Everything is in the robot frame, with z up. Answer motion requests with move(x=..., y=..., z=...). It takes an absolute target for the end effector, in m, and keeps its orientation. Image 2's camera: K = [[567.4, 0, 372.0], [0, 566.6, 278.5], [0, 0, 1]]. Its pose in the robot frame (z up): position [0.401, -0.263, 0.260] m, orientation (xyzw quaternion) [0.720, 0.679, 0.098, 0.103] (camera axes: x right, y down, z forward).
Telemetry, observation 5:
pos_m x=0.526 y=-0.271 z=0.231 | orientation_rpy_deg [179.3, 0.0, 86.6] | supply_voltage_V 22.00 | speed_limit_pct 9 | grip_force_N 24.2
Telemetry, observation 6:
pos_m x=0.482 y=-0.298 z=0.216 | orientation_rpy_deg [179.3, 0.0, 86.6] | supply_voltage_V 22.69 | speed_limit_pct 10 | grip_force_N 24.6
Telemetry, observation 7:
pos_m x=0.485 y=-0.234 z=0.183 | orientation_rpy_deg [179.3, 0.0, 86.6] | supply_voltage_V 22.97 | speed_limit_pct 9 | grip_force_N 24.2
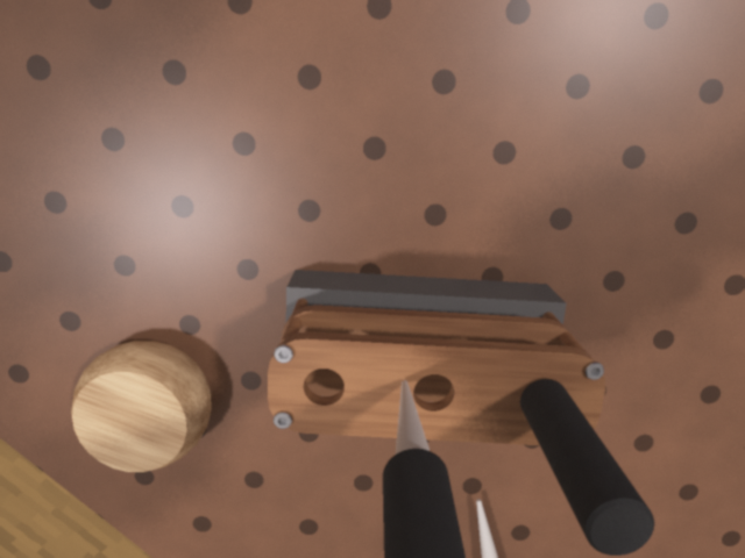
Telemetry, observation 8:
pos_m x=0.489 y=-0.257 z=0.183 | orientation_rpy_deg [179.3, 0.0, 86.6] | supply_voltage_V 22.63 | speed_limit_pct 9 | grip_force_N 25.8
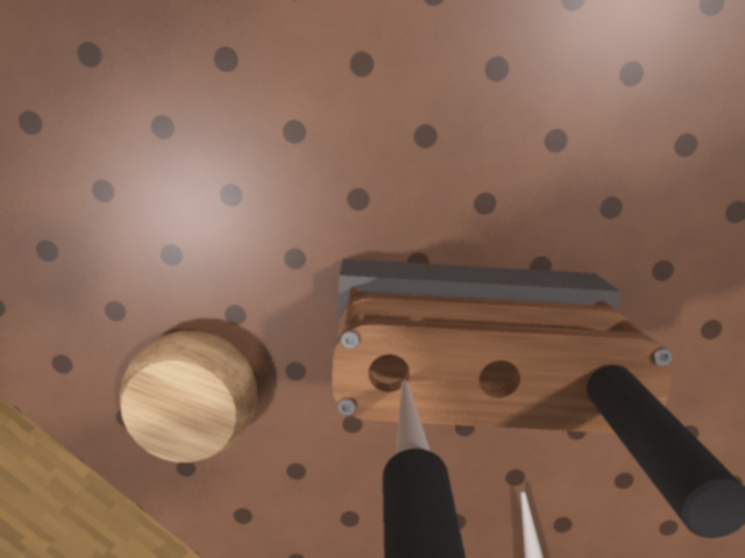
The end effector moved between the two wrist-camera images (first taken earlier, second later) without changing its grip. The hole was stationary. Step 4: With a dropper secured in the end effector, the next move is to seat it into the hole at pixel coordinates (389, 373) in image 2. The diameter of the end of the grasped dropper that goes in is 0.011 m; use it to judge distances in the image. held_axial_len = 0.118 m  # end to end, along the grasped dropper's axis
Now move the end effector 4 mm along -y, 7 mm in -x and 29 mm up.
move(x=0.482, y=-0.261, z=0.212)

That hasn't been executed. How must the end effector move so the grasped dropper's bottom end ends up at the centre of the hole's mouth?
move(x=0.486, y=-0.262, z=0.181)

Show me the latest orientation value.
[179.3, 0.0, 86.6]
